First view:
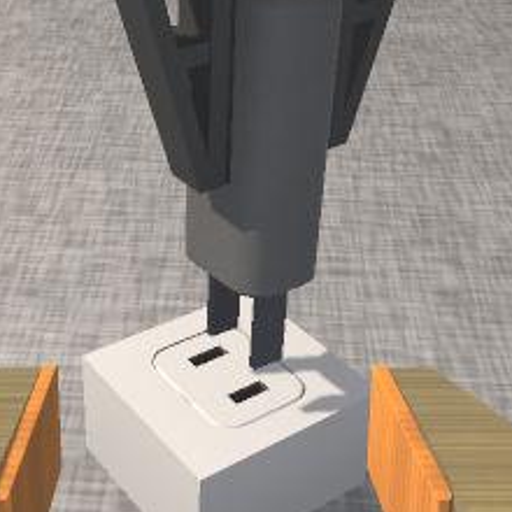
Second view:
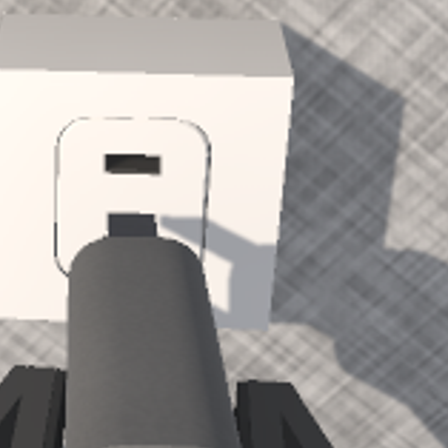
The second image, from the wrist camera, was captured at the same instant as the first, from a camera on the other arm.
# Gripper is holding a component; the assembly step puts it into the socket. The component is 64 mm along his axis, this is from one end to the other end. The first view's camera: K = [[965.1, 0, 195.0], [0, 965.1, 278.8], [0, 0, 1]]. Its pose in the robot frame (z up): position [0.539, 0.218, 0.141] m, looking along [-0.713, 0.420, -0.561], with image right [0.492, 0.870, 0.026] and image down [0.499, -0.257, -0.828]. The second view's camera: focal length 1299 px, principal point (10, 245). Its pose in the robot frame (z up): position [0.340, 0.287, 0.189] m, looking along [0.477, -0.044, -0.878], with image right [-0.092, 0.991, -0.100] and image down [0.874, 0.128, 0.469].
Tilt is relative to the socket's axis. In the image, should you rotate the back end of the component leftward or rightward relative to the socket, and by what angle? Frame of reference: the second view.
Leftward, 3°

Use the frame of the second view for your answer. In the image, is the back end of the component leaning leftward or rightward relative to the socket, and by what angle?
Rightward, 3°

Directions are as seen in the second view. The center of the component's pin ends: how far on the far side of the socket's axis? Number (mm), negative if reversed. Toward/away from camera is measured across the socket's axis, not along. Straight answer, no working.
4

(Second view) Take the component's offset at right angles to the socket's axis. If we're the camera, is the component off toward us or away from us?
away from us

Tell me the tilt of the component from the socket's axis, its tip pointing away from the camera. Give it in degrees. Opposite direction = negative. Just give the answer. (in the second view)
4
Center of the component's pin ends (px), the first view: (243, 347)
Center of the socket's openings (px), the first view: (227, 373)
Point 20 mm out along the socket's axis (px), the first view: (232, 286)
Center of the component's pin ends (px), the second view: (129, 260)
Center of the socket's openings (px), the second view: (130, 205)
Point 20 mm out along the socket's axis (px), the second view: (128, 274)
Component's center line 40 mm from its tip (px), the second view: (142, 414)
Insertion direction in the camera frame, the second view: [0.10, -0.47, 0.88]
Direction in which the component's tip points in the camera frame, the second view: [0.05, -0.41, 0.91]
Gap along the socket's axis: 9 mm
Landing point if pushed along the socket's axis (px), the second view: (130, 230)
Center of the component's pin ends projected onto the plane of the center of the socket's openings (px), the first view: (240, 384)

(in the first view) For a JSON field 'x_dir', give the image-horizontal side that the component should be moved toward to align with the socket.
left
